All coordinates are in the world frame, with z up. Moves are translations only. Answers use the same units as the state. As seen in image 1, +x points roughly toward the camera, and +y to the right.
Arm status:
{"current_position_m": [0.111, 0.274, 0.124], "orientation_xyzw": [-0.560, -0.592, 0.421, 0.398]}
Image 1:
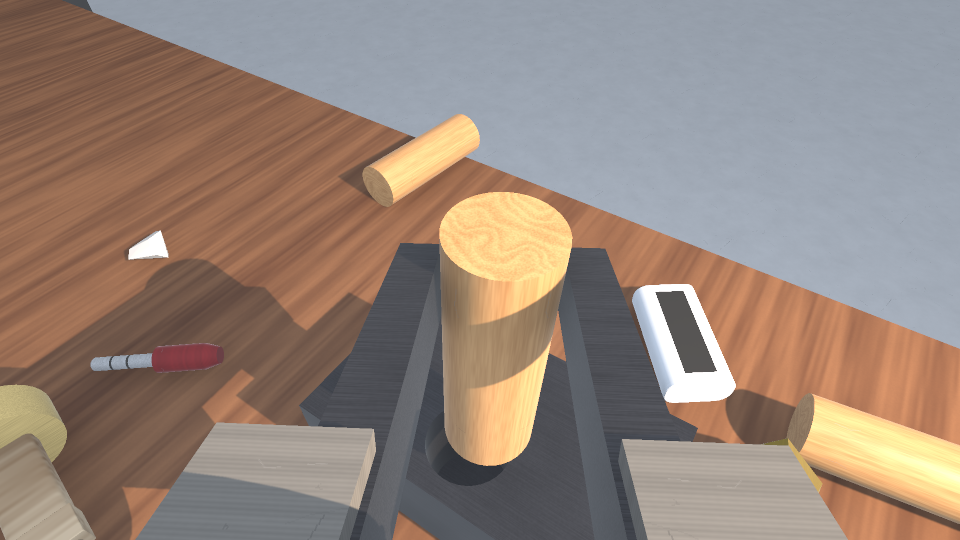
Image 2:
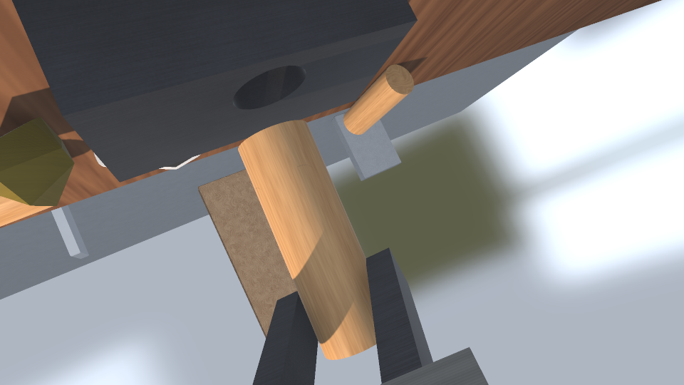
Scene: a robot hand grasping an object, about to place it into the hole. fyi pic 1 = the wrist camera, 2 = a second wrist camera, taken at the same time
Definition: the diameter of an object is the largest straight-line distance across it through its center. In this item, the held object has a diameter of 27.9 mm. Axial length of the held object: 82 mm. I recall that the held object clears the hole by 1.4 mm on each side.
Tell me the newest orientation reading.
[-0.560, -0.592, 0.421, 0.398]

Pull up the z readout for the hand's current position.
0.124

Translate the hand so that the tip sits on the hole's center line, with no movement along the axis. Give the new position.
[0.109, 0.267, 0.124]
